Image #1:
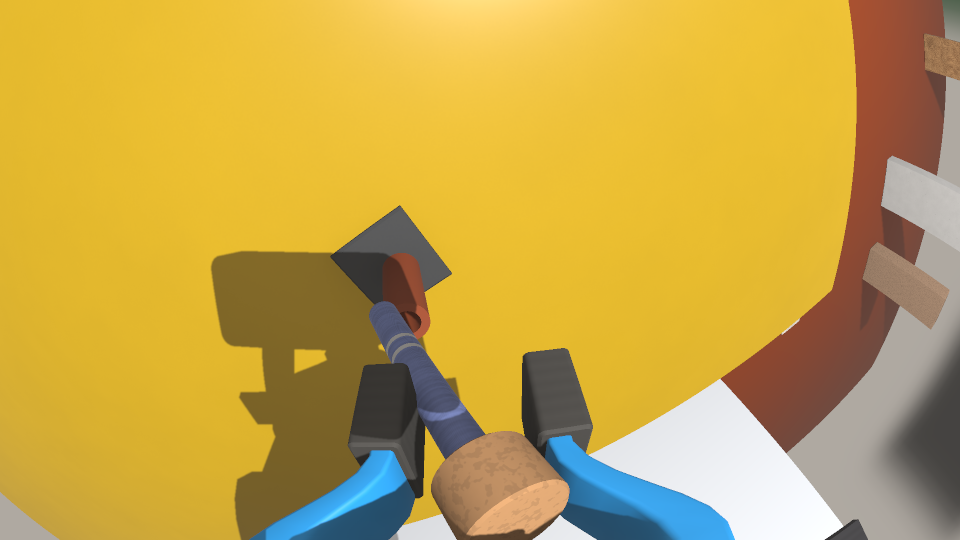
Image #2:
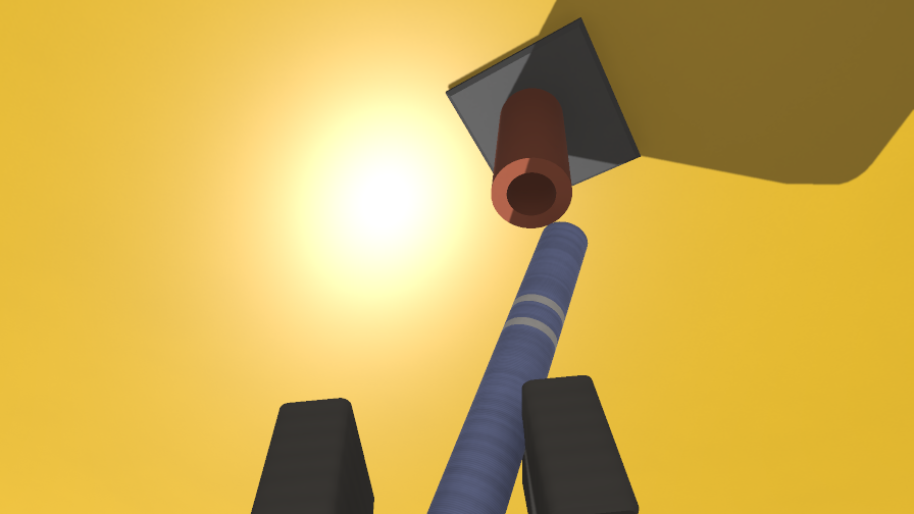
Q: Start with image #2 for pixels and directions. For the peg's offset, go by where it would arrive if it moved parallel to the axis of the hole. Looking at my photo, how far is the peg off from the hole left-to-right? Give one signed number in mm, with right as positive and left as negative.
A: +5.4 mm
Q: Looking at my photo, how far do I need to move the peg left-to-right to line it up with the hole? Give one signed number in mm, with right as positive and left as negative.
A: -5.4 mm
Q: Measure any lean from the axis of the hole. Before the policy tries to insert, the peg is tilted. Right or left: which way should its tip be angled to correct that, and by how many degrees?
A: Left, 15 degrees
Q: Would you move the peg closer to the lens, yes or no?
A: Yes
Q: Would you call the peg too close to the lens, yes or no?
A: No
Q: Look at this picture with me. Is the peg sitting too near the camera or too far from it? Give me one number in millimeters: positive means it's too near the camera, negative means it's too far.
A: -7.3 mm
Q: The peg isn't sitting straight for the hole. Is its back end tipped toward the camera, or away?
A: Away
